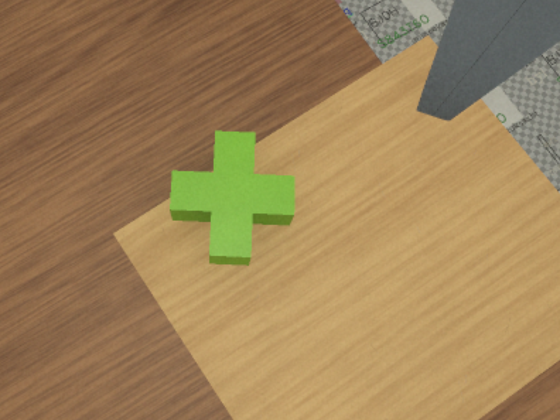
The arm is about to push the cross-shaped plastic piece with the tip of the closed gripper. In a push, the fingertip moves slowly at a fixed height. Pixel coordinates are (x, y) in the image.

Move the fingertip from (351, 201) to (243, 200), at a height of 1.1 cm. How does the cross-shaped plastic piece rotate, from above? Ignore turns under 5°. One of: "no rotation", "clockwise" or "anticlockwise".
no rotation
